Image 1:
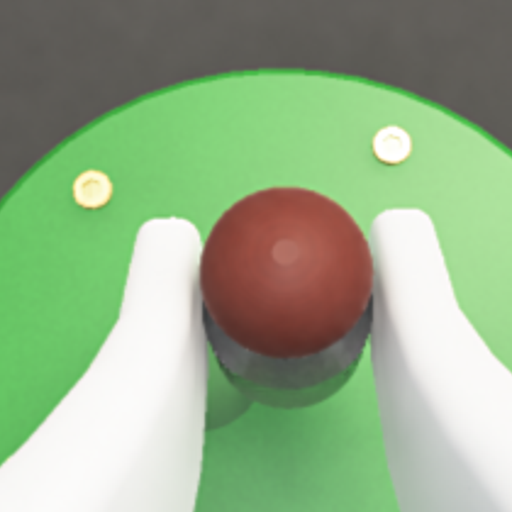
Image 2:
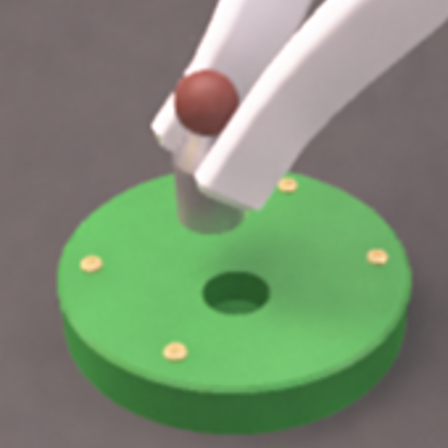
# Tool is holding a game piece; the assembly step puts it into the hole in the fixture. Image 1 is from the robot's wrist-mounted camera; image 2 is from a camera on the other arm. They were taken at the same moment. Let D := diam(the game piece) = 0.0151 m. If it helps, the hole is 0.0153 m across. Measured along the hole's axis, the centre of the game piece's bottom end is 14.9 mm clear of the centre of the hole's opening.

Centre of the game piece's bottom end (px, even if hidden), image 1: (288, 335)
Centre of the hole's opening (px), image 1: (196, 363)
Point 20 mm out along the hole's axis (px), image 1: (181, 335)
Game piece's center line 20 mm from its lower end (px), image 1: (287, 294)
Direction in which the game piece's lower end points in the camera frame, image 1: [0.02, 0.47, 0.88]
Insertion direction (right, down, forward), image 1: [0.01, 0.46, 0.89]
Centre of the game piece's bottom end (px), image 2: (211, 215)
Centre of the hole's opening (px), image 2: (236, 292)
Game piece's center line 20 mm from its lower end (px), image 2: (208, 137)
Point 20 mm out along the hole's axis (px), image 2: (235, 220)
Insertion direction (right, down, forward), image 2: [-0.06, 0.74, 0.67]
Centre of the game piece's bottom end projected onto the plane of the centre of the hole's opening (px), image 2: (213, 267)
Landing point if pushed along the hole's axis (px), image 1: (288, 356)
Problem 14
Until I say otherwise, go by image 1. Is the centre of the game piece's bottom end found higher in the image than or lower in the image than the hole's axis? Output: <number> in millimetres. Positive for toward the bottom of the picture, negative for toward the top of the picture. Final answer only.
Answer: -0.9
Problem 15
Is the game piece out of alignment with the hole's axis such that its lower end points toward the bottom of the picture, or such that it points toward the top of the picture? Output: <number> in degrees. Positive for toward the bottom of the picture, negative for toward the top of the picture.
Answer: 1
